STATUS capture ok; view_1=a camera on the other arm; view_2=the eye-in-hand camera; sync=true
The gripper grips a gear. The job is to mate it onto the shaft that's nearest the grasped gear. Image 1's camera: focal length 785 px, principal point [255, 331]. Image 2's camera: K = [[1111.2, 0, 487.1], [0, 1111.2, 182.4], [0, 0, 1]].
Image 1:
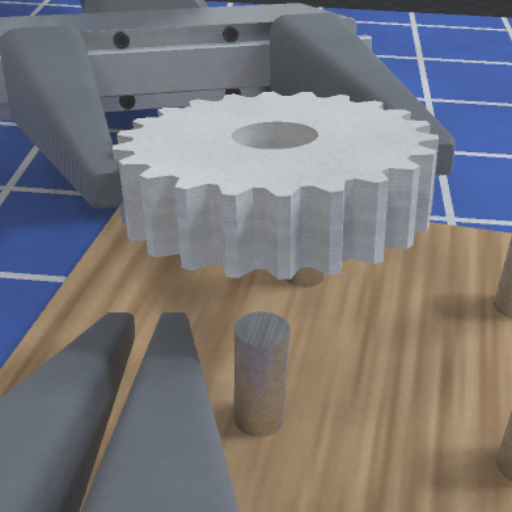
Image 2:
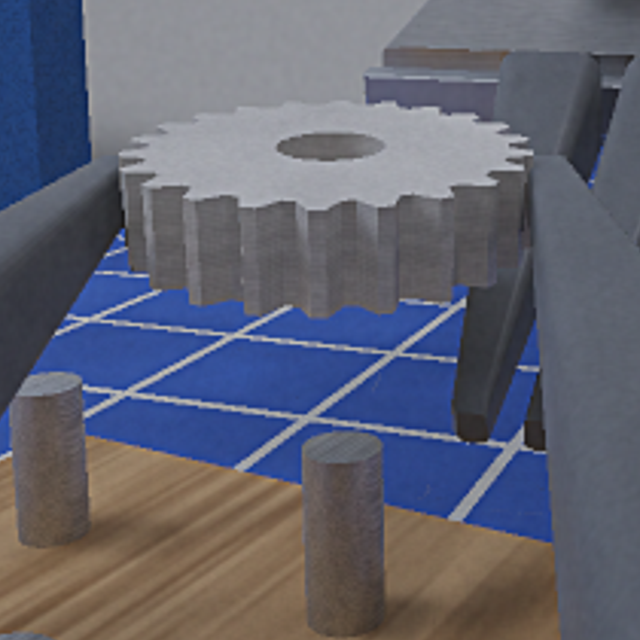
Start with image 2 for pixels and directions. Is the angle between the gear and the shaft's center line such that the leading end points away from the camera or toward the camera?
Away

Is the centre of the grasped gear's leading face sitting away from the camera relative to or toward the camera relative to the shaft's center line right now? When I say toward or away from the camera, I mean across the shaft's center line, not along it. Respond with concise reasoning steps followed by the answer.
Image 2: leading end at [333, 237], shaft at [342, 446]
Image 1: leading end at [275, 207], shaft at [262, 328]
Let g be the gap along the axis, d the offset away from image 2's camera, and s the offset to the right in image 2
s ≈ -0.6 mm
In image 2 it looks 29.5 mm out along the axis: 0.92 g + 0.39 d = 29.5
In image 1 it looks 22.8 mm out along the axis: 0.78 g - 0.57 d - 0.25 s = 22.8
Solving: g = 31.0 mm, d = 2.6 mm
Answer: Away

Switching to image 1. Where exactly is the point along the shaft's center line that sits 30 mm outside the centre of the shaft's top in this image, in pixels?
[267, 205]

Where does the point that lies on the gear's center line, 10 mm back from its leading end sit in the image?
[275, 155]

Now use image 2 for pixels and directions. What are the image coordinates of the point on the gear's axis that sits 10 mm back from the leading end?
[331, 171]

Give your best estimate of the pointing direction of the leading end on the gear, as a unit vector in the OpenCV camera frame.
[-0.02, 0.96, 0.29]

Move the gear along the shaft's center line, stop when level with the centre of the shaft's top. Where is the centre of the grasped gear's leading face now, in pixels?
[337, 439]

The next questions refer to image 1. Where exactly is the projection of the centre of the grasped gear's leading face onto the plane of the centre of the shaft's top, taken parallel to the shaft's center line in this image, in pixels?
[269, 335]
